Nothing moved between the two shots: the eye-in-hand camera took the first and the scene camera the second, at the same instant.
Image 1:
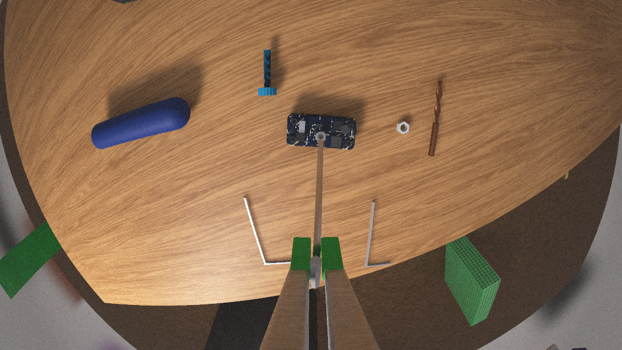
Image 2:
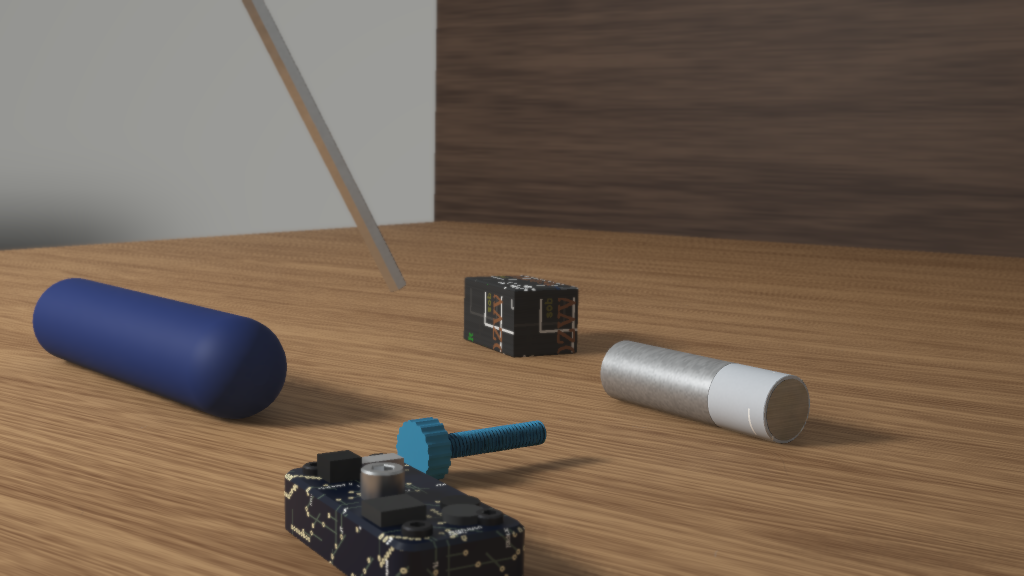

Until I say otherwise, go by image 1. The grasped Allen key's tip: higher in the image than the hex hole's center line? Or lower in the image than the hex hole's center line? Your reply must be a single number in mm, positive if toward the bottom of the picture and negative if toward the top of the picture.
-3.8
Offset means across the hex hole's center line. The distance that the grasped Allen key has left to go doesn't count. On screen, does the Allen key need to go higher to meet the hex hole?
No
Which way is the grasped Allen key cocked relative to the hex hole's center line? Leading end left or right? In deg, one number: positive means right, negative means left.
3
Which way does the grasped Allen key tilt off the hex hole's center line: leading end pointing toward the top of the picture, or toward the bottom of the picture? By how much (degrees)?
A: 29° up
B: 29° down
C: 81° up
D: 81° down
A
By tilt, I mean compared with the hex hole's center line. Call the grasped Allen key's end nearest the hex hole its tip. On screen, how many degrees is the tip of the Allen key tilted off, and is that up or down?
29°, up
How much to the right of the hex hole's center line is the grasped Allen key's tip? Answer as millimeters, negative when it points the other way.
-1.3
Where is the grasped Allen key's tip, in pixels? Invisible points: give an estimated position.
[320, 141]
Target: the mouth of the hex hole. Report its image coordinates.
[320, 136]
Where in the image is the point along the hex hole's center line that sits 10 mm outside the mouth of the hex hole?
[321, 139]
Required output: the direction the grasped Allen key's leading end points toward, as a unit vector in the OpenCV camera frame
[0.05, -0.76, 0.65]
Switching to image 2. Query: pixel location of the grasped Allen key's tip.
[398, 287]
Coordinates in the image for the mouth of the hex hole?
[383, 467]
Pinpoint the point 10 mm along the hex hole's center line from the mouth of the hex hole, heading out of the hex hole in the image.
[383, 413]
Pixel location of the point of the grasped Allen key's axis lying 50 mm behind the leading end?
[269, 34]
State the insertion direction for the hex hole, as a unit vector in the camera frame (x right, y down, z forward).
[-0.02, 0.99, 0.12]
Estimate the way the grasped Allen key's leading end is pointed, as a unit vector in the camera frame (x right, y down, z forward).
[0.40, 0.85, 0.34]
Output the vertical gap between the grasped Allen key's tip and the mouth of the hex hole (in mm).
32.7 mm
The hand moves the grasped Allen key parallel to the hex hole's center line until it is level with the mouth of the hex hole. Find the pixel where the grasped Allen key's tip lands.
[397, 463]
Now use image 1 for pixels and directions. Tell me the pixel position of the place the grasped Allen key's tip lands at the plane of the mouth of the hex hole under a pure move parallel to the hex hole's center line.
[318, 131]
